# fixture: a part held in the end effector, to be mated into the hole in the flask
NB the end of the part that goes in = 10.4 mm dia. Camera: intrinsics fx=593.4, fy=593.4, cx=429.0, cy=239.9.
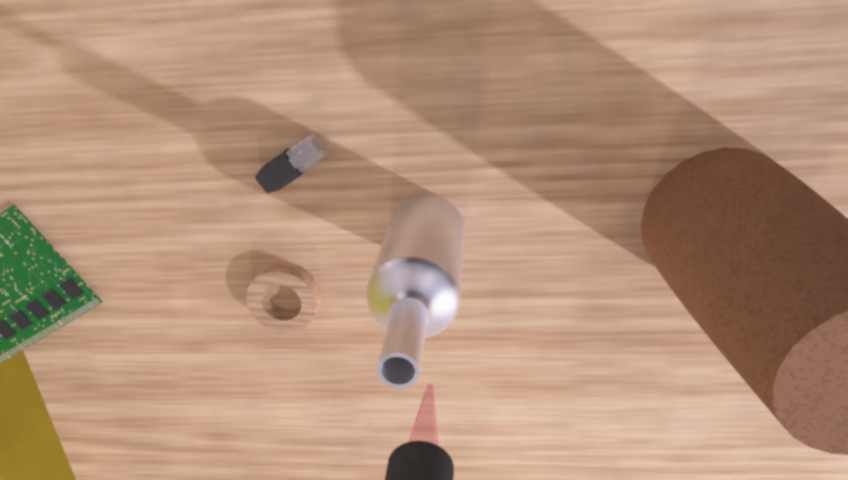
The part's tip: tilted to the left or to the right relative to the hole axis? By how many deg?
0°
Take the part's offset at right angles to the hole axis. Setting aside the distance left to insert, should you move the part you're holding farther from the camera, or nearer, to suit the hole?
Nearer
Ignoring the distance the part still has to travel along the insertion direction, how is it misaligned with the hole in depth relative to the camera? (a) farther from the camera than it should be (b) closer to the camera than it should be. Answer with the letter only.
a
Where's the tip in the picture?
[429, 386]
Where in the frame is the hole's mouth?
[398, 370]
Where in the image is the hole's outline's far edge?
[396, 384]
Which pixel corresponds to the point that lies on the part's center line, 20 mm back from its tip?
[425, 428]
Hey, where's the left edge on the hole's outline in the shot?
[381, 368]
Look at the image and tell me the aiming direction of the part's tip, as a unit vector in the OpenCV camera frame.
[0.07, -0.38, 0.92]
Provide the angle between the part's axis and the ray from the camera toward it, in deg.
37°
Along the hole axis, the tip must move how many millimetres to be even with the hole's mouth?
3.9 mm
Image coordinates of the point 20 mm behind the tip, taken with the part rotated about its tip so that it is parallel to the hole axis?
[424, 430]
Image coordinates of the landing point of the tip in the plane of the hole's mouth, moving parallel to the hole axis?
[430, 378]
